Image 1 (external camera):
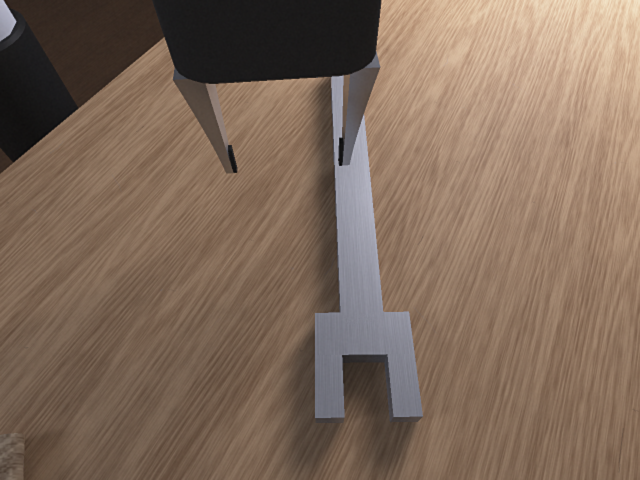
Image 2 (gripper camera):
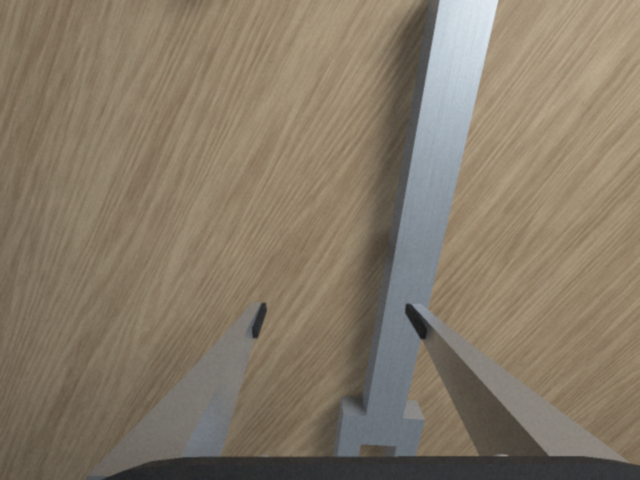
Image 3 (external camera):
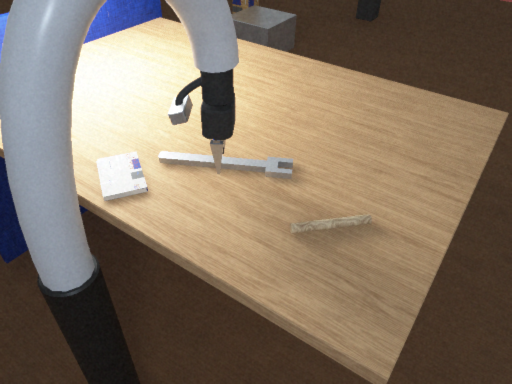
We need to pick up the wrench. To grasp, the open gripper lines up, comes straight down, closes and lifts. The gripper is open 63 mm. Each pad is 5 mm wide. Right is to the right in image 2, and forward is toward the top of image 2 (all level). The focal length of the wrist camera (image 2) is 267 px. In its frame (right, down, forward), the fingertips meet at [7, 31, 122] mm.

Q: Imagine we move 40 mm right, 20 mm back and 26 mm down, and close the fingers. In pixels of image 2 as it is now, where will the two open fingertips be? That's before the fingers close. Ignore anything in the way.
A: [347, 313] and [456, 313]

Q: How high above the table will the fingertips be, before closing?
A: 10 mm

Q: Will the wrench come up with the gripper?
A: Yes
